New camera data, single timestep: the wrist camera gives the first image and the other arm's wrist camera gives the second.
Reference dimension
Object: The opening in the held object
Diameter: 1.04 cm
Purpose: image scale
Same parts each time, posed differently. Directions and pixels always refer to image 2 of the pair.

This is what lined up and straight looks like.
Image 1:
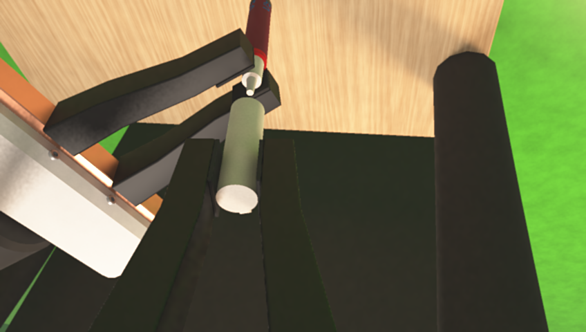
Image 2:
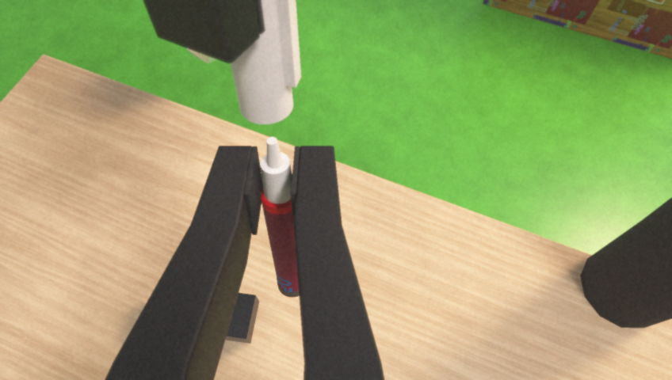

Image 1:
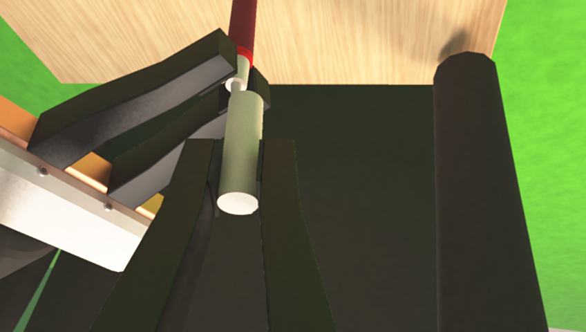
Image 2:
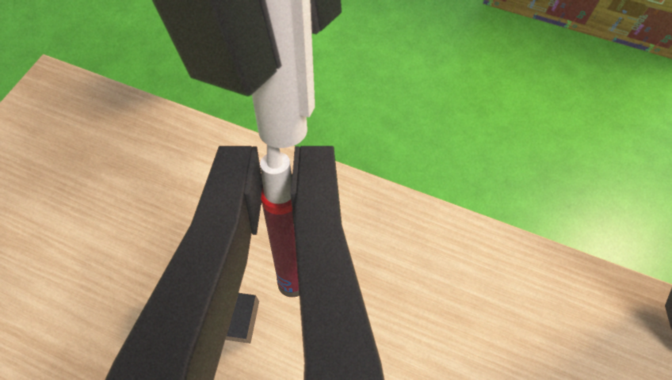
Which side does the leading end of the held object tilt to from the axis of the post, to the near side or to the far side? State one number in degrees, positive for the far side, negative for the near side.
0
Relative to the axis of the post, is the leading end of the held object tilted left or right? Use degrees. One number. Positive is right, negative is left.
0
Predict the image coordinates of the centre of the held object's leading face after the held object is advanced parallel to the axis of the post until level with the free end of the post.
(282, 131)
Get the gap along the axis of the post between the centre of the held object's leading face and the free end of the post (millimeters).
0.2

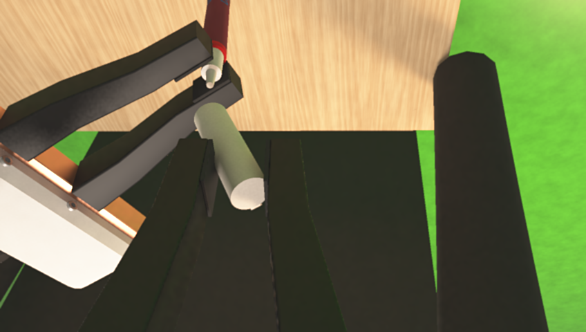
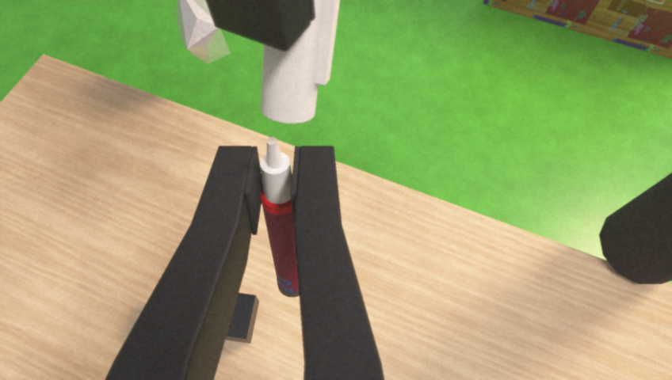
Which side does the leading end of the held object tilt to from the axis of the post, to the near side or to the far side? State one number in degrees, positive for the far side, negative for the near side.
-17
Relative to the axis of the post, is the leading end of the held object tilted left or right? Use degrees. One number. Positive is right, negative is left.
-10
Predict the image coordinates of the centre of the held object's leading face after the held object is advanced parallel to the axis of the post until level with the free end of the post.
(291, 148)
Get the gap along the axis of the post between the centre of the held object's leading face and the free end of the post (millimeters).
12.7

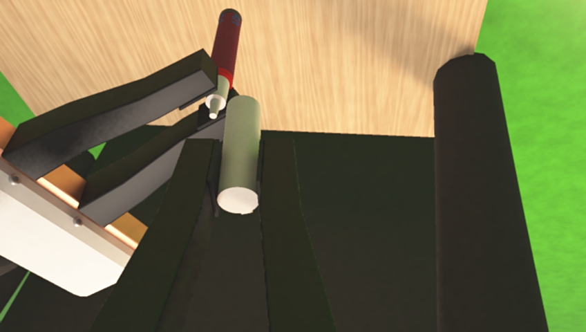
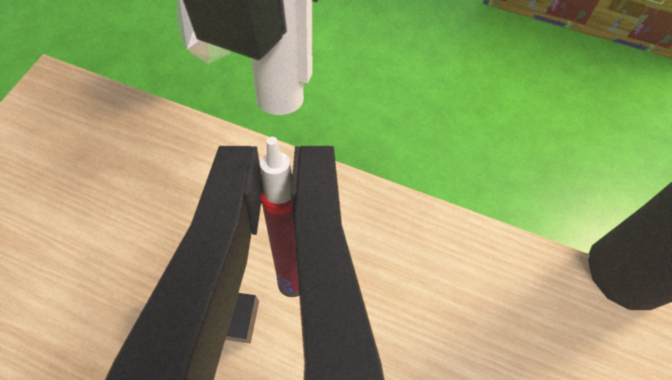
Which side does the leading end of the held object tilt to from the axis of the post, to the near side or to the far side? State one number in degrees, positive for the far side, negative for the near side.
0
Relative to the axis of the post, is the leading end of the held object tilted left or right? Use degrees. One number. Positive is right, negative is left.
-2
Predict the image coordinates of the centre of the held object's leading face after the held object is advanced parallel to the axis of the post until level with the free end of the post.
(280, 105)
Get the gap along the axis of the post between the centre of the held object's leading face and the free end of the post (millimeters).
2.1
